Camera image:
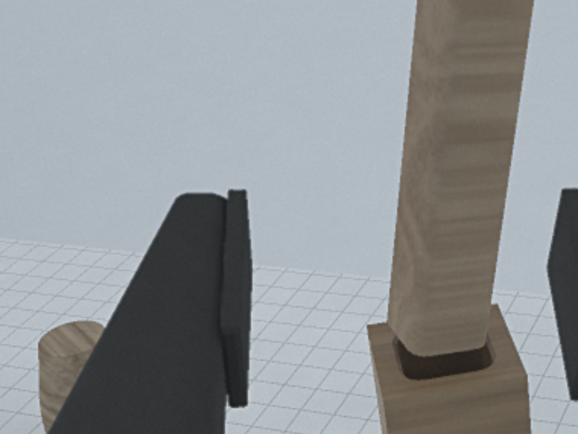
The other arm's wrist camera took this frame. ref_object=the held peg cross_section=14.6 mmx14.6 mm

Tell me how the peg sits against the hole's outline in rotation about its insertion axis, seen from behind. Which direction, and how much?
Counterclockwise, 15 degrees
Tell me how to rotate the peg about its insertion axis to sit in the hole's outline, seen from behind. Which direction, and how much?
Clockwise, 15 degrees
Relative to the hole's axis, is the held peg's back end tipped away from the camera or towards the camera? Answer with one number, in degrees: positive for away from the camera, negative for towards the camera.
+1
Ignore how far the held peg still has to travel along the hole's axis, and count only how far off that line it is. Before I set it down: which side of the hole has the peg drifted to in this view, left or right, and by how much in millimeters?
Left, 1 millimeter
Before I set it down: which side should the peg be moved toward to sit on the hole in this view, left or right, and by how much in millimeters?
Right, 1 millimeter
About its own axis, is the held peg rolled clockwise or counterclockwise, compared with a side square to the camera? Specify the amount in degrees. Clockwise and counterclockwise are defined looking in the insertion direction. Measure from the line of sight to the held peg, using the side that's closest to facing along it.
Counterclockwise, 28°
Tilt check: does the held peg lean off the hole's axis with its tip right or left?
Left
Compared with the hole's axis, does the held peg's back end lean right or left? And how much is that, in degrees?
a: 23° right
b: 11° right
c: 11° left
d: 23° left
b
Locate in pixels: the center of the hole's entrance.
[443, 349]
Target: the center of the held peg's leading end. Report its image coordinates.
[435, 332]
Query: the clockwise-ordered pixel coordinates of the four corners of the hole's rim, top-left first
[393, 333], [478, 319], [496, 365], [405, 380]
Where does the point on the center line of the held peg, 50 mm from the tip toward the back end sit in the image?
[468, 56]
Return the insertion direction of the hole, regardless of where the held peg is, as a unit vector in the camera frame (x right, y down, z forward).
[0.09, 0.85, 0.51]
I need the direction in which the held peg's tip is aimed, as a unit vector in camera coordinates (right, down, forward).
[-0.10, 0.87, 0.49]
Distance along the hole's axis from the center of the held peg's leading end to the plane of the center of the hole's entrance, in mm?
3 mm
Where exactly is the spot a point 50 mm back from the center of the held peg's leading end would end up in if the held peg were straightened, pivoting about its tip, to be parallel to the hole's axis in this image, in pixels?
[405, 59]
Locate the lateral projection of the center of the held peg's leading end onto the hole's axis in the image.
[441, 336]
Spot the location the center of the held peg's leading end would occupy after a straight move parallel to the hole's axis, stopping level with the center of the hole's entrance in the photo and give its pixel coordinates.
[436, 345]
